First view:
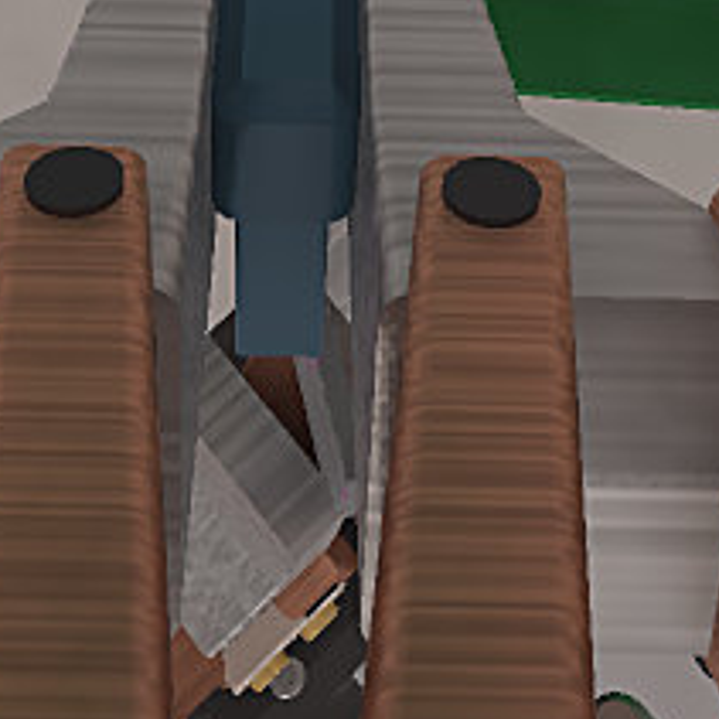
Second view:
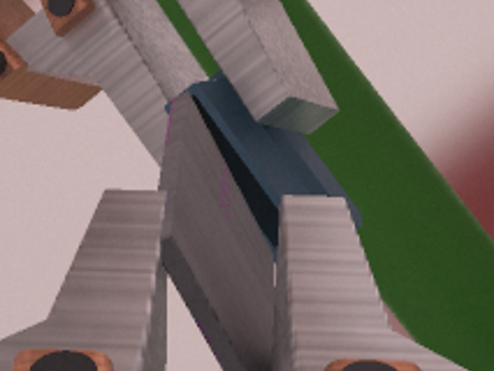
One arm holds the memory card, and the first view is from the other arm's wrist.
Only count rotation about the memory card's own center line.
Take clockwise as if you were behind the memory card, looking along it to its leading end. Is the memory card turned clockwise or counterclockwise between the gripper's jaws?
counterclockwise
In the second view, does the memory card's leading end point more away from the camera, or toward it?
away
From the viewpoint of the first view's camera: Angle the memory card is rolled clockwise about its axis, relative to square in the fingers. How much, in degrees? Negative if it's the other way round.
27
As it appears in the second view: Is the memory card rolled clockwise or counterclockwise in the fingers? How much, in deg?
27° counterclockwise
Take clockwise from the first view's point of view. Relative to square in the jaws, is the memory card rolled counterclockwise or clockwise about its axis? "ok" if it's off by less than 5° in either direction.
clockwise
